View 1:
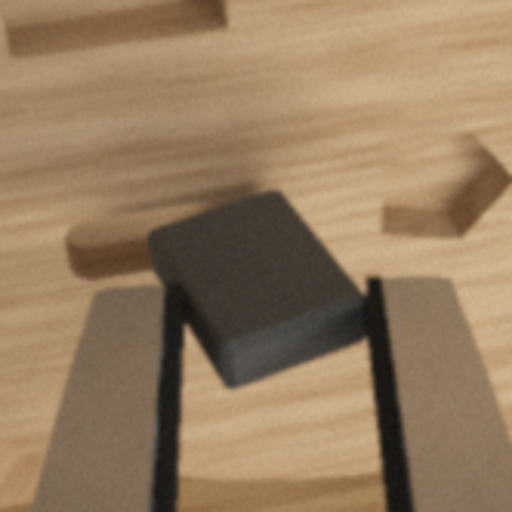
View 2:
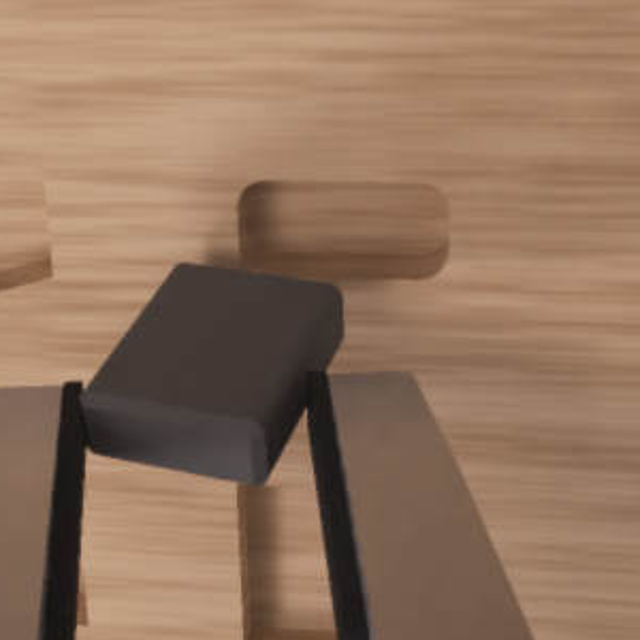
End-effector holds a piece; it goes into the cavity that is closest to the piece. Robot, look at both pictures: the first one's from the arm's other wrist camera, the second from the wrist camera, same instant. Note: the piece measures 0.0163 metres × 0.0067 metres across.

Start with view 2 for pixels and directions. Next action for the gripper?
Swing the piece's rear end 11° right and 10° to the near side, pivoting on its leading end. Move the piece 5.9 mm right and 6.4 mm to the near side. Then guide it straight in.
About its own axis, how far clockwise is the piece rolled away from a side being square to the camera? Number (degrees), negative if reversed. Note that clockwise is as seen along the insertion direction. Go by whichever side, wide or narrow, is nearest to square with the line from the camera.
-30
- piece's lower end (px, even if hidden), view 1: [215, 227]
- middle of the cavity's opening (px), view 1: [150, 241]
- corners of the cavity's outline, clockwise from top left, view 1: [60, 225], [230, 197], [235, 256], [73, 284]
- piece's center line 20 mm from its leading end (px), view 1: [290, 333]
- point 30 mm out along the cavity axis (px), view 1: [192, 446]
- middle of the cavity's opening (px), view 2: [342, 230]
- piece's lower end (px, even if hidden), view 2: [261, 298]
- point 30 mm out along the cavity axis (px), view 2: [312, 392]
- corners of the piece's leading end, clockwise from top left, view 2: [185, 265], [336, 287], [337, 331], [190, 308]
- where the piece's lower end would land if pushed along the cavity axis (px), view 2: [267, 276]
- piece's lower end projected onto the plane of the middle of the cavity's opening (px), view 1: [208, 200]
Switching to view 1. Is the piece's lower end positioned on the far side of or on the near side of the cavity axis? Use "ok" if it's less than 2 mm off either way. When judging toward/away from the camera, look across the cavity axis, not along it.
near side
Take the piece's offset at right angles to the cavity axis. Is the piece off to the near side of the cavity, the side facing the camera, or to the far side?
near
